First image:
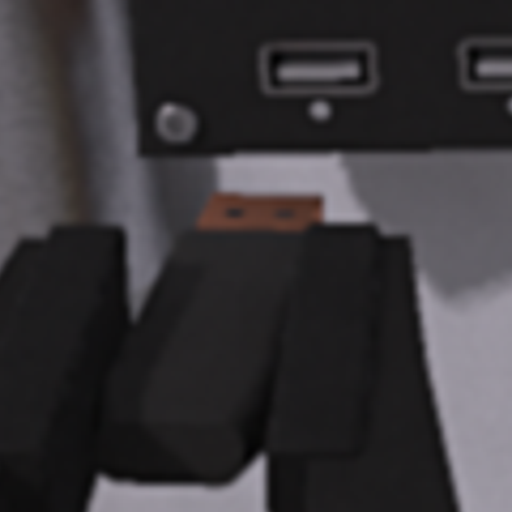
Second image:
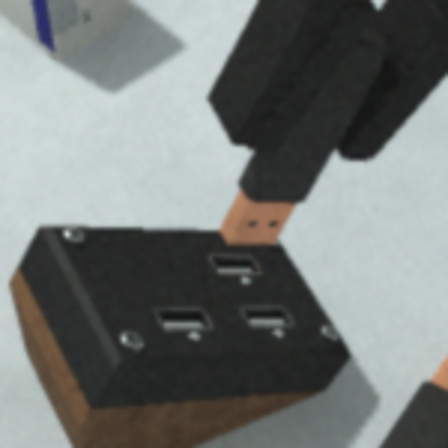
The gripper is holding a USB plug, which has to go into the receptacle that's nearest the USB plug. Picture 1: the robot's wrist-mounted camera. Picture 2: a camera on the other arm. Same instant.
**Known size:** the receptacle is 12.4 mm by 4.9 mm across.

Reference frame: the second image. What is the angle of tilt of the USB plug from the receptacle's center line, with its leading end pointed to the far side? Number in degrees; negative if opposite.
1.4
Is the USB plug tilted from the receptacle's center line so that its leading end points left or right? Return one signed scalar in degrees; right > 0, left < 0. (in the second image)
3.3
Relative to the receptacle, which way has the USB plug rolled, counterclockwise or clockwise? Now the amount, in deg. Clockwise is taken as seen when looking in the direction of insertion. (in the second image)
Clockwise, 1.2°
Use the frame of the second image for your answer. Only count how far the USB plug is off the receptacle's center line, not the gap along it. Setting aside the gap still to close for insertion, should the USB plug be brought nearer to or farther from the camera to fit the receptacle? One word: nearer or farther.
farther
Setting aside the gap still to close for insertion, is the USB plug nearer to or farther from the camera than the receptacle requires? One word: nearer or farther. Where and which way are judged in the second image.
nearer
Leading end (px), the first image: [268, 212]
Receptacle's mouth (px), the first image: [318, 68]
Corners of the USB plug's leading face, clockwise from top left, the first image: [212, 191], [324, 193], [324, 233], [213, 231]
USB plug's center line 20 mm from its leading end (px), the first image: [235, 294]
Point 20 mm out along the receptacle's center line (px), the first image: [304, 130]
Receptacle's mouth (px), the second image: [183, 319]
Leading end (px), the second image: [246, 236]
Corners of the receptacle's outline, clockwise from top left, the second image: [156, 311], [201, 310], [210, 326], [165, 328]
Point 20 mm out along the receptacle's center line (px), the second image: [224, 255]
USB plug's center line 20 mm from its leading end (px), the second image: [288, 161]
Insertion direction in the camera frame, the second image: [-0.48, 0.66, 0.58]
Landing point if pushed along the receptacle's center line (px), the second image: [182, 336]
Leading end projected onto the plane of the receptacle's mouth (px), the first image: [294, 108]
